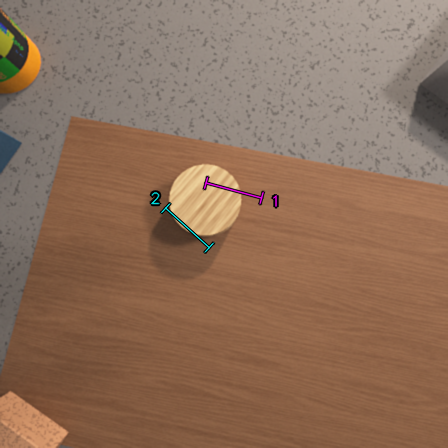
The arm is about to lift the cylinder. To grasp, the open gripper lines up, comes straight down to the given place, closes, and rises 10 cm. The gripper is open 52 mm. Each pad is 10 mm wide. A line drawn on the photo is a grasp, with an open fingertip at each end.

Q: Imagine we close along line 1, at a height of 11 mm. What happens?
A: A finger hits the cylinder on the way in.
